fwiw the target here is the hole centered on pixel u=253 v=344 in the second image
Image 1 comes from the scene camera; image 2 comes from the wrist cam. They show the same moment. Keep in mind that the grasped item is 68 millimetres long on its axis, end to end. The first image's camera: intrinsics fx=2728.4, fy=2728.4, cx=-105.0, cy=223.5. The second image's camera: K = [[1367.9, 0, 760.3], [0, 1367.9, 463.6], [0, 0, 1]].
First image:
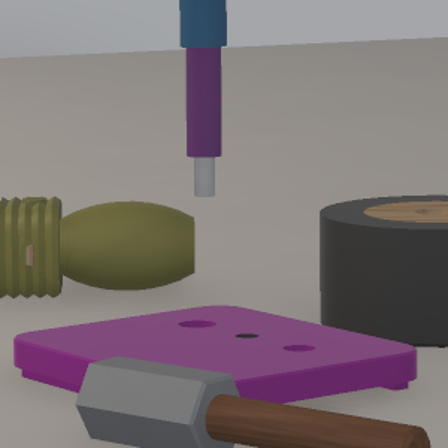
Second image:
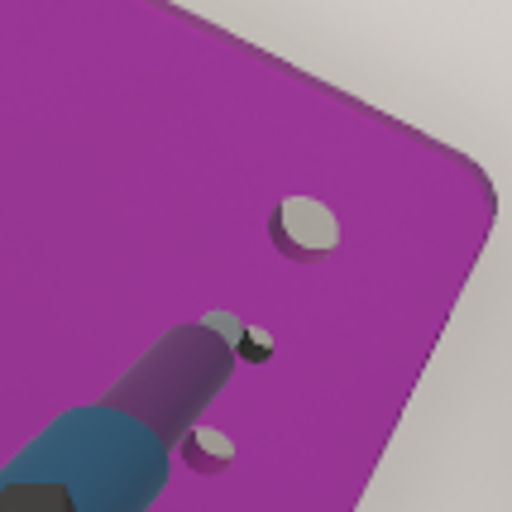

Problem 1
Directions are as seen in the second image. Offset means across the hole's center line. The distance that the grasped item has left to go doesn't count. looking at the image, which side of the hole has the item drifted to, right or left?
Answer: right

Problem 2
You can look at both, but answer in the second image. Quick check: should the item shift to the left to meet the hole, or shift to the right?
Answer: It should shift to the left.

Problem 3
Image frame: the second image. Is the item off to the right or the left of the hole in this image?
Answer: The right

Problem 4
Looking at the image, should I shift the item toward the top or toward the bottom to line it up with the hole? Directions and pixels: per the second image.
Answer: Shift it toward the bottom of the image.

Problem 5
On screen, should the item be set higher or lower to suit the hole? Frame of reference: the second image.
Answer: lower
